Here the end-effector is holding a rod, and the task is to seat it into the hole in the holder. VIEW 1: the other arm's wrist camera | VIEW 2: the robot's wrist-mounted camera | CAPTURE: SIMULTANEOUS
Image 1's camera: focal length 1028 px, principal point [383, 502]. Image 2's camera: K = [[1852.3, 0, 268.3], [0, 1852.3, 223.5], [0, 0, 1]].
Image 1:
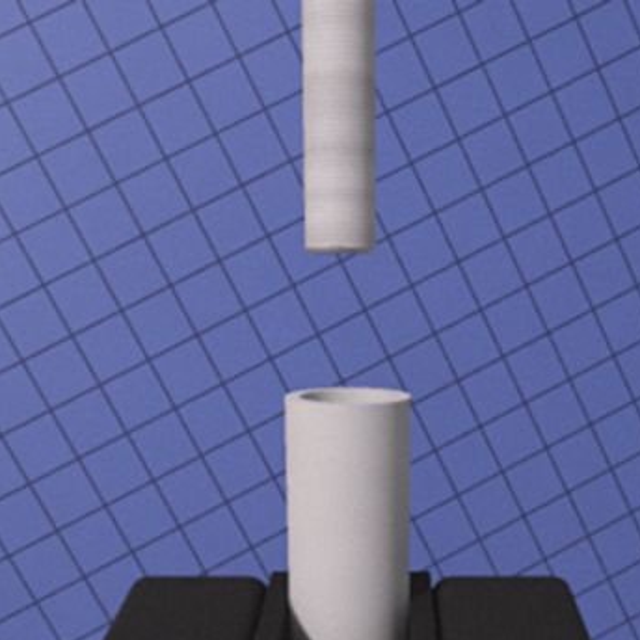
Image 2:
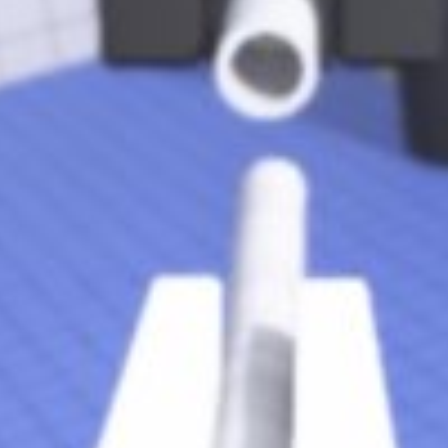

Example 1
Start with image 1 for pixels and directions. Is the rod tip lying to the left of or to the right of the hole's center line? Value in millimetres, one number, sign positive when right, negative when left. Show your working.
Tip at [340, 253], hole at [347, 395]
Gap along the axis ≈ 12.3 mm
Pushed straight in, it lands at [341, 382]
Its miss has a component of 6.1 px left
Scale that way ≈ 10.74 px/mm
Offset = 6.1 / 10.74 = 0.6 mm
So: -0.6
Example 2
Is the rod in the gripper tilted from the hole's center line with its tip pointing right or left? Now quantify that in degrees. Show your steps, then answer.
Tip at [340, 253]
20 mm back along its center line: [339, 27]
If it were straight, that would be at [338, 25]
The difference has a component of 0.8 px right
At about 11.02 px/mm, that's 0.8 / 11.02 = 0.1 mm
Its rear end leans asin(0.1 / 20) = 0° that way
So: 0°
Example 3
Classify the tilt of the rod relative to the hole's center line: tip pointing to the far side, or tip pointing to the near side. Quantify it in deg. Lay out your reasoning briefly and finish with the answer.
If it were straight, the rod would be seen about 90° from end-on
It's seen about 92° from end-on
Its rear end leans 92 - 90 = 2° to the far side, so its tip points to the near side
So: Near side, 2°
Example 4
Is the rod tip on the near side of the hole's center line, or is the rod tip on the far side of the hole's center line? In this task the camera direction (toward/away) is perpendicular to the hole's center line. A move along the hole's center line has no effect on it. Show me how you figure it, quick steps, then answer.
Image 1: tip at [340, 253], hole at [347, 395]
Image 2: tip at [272, 188], hole at [266, 69]
Let g be the gap along the axis, d the offset away from image 1's camera, and s the offset to the right in image 1
s ≈ -0.6 mm
In image 1 it looks 13.5 mm out along the axis: 0.99 g + 0.13 d = 13.5
In image 2 it looks 12.6 mm out along the axis: 0.25 g + 0.96 d + 0.14 s = 12.6
Solving: g = 12.3 mm, d = 10.0 mm
So: Far side
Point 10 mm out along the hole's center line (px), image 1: [346, 280]
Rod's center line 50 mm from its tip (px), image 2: [258, 396]
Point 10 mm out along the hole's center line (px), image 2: [264, 92]
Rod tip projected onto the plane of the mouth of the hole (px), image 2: [275, 155]
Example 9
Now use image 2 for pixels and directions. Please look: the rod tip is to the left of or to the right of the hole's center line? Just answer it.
Right
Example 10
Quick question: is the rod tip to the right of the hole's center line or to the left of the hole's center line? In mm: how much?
Right, 1.8 mm
